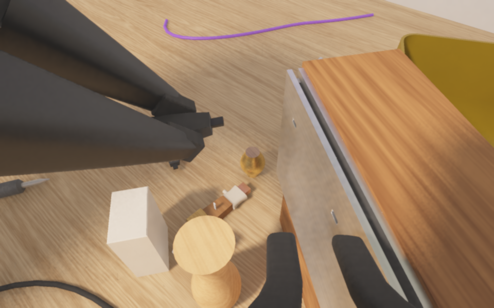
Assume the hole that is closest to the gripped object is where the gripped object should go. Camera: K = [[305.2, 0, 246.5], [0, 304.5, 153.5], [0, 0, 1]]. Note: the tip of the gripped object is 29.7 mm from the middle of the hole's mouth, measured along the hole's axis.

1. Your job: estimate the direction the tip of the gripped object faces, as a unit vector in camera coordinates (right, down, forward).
[0.98, -0.18, -0.06]
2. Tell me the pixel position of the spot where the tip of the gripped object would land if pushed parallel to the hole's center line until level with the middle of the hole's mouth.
(296, 109)
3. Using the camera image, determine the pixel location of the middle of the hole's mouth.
(294, 122)
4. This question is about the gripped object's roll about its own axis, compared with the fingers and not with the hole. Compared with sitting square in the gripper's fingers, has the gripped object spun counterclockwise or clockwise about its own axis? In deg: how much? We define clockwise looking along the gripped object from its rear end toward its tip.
Unclear from this view: somewhere between 14° clockwise and 28° counterclockwise. I'd look again from closer, or from another side.
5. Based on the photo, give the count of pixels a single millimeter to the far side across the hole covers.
0.7
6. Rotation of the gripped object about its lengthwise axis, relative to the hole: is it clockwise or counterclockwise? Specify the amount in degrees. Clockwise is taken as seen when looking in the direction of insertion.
Unclear from this view: probably between 22° clockwise and 20° counterclockwise. A closer look or another angle would help.
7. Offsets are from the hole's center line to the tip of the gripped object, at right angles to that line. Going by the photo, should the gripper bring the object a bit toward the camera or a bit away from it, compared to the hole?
A bit away from the camera, 6.4 mm.
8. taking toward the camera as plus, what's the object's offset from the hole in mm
+6.4 mm
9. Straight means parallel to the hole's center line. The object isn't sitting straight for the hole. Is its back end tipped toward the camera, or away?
Away
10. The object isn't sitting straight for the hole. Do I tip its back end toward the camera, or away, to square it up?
Toward
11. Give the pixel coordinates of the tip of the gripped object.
(223, 121)
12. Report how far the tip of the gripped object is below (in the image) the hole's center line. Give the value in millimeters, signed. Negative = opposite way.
-5.1
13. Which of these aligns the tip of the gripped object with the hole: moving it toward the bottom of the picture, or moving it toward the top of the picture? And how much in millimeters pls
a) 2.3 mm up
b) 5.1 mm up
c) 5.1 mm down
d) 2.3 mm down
c
